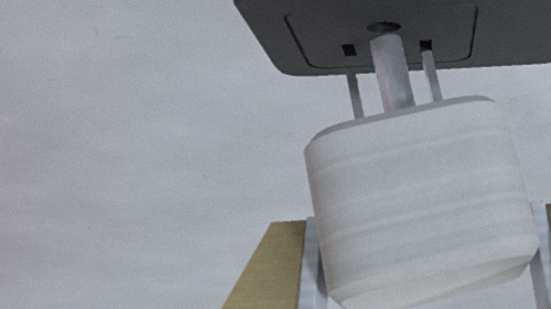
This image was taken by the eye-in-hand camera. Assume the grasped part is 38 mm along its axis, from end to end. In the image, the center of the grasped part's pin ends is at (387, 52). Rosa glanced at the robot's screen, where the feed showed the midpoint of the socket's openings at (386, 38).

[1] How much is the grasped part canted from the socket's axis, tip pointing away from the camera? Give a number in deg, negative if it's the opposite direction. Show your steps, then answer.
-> If it were straight, the grasped part would be seen about 73° from end-on
It's seen about 68° from end-on
Its back end leans 73 - 68 = 5° closer to the camera, so its tip points farther from the camera
So: 5
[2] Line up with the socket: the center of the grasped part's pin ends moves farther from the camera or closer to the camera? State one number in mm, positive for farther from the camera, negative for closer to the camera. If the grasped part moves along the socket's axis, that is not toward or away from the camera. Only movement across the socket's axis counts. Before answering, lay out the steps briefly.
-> Tip at (387, 52), socket at (386, 38)
Gap along the axis ≈ 2.4 mm
Pushed straight in, it lands at (386, 38)
Its miss has a component of 0.3 px closer to the camera
Scale that way ≈ 1.91 px/mm
Offset = 0.3 / 1.91 = 0.2 mm
So: 0.2
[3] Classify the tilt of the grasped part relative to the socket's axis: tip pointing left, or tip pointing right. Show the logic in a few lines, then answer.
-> Tip at (387, 52)
30 mm back along its center line: (427, 237)
If it were straight, that would be at (394, 244)
The difference has a component of 32.6 px right
At about 6.79 px/mm, that's 32.6 / 6.79 = 4.8 mm
Its back end leans asin(4.8 / 30) = 9° that way, so its tip points left
So: left
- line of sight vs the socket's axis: 72°
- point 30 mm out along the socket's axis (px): (393, 228)
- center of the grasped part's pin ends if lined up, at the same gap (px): (386, 53)
